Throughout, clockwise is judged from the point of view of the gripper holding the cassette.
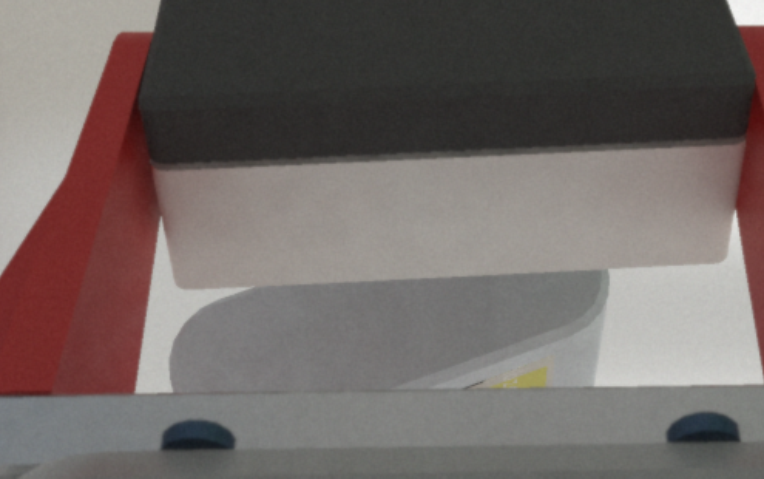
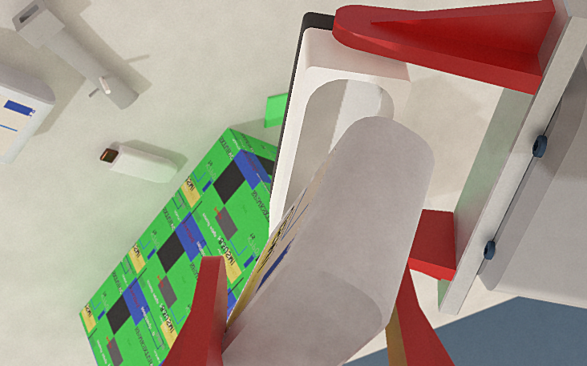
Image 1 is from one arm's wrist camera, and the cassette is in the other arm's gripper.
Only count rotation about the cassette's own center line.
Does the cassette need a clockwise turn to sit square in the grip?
No
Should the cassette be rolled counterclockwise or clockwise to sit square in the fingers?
Counterclockwise
